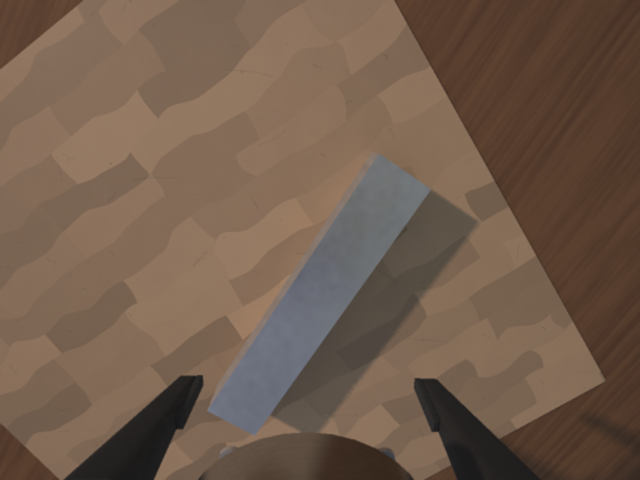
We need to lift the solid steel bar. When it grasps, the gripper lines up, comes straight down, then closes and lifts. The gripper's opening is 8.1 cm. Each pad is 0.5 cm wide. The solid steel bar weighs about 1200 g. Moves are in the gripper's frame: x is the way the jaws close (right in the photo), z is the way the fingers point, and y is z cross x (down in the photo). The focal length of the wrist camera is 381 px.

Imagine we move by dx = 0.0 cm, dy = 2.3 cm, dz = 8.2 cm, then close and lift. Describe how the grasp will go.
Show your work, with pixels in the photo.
Open fingertips: (244, 333) and (377, 335)
Their height above the table: 0.9 cm
Way in: clear.
The fingers overlap it by 1.6 cm from their tips.
Width at the pads: 3.8 cm
Once gripped, the pads press on it about 25° from head-on.
Weight: about 1200 g
Center of mass: (311, 298), 2.8 cm horizontally from the middle of where it's gripped
That's more twist than the pads can resist.
Answer: It swings in the fingers, since they grip too far from its center of mass.

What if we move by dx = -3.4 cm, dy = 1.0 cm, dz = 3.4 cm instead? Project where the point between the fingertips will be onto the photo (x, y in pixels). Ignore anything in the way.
(238, 355)

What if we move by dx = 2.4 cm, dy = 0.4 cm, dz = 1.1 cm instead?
(367, 374)
